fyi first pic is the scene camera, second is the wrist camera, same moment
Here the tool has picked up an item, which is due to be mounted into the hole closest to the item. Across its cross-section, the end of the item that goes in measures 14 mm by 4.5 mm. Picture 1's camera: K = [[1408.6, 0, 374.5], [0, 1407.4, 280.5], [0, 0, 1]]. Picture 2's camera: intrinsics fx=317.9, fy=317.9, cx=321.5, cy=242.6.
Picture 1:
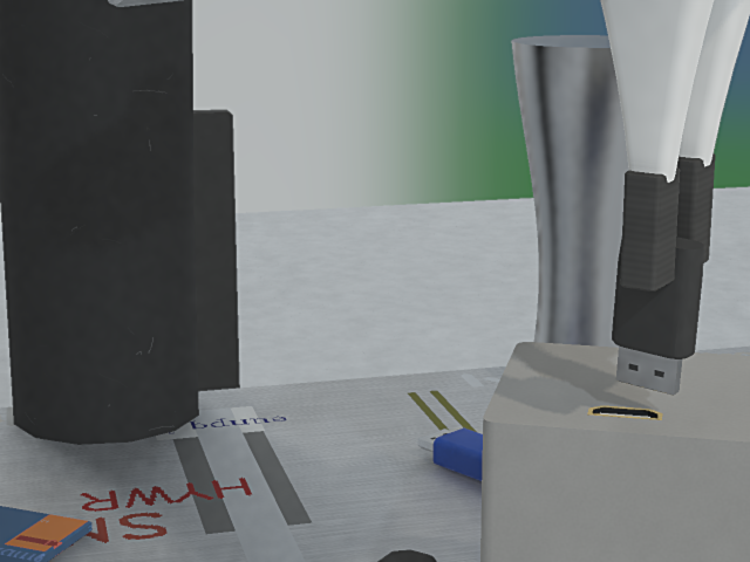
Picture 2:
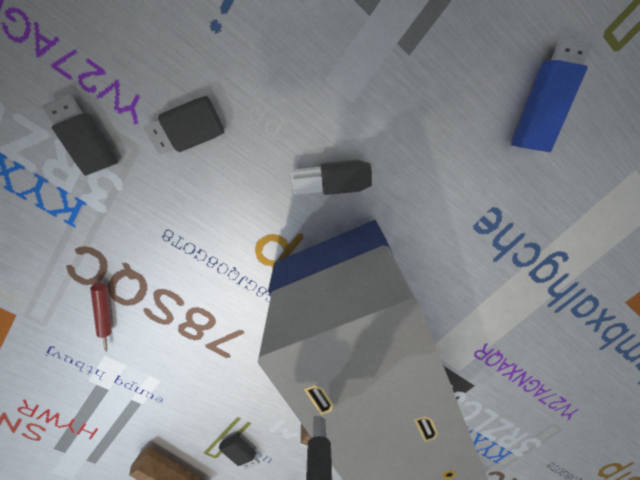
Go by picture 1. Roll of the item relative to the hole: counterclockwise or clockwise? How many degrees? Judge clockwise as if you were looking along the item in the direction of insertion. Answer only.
clockwise, 22°
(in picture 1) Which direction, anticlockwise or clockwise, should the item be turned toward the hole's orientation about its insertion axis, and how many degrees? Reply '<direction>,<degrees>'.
anticlockwise,22
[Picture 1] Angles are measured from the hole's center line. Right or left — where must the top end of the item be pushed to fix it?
It must be pushed to the left.
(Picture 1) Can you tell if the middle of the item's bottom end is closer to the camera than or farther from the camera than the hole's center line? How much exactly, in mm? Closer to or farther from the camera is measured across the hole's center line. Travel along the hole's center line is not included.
closer, 2.8 mm
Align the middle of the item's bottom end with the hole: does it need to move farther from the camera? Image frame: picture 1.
yes
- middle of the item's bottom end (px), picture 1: x=648, y=385
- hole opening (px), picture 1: x=625, y=412
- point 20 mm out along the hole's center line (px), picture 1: x=629, y=327
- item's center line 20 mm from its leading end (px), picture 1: x=656, y=300
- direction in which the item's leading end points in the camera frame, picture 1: [-0.03, 0.95, 0.31]
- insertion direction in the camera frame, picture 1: [0.00, 0.97, 0.25]
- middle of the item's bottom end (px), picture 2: x=320, y=426
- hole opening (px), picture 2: x=320, y=399
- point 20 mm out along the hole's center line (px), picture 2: x=322, y=448
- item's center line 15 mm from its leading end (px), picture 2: x=319, y=468
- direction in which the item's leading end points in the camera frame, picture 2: [0.00, -0.47, 0.88]
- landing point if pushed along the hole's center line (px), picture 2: x=319, y=409
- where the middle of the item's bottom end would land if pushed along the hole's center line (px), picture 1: x=647, y=418
